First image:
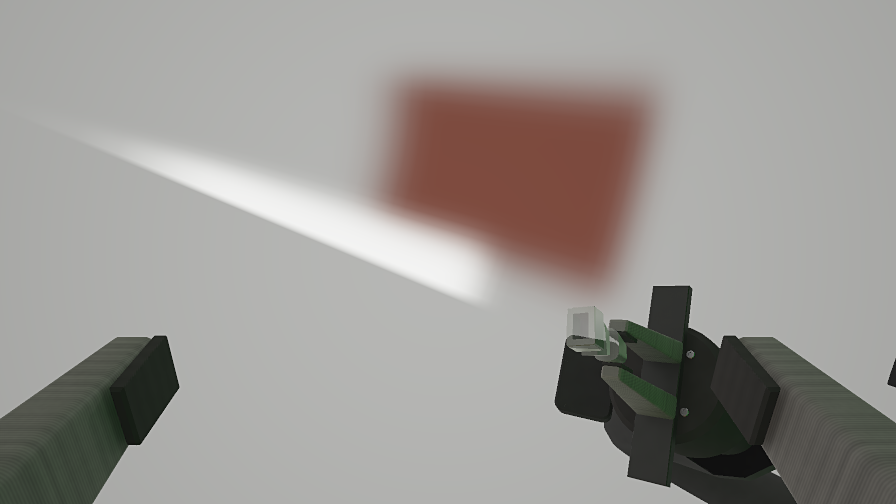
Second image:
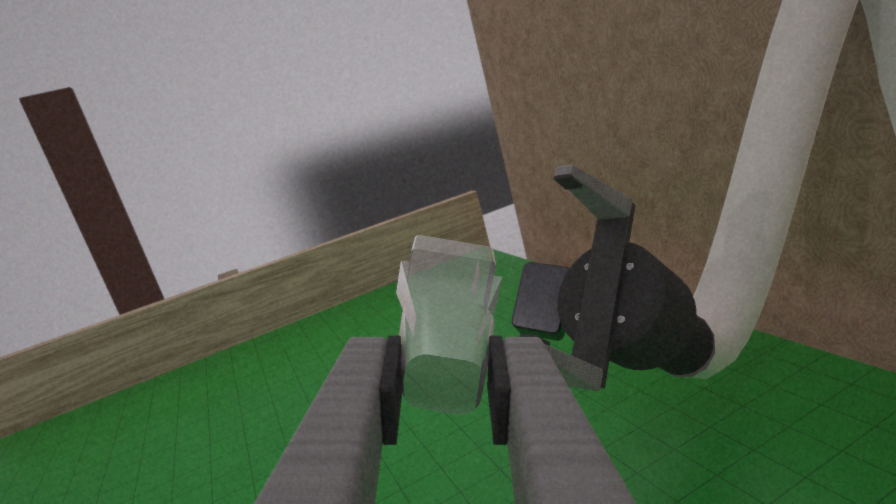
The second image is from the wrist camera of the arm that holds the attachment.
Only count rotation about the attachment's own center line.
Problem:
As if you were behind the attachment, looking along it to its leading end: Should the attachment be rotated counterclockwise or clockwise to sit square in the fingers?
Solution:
Counterclockwise
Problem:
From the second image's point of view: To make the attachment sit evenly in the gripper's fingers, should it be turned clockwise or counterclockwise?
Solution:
Counterclockwise
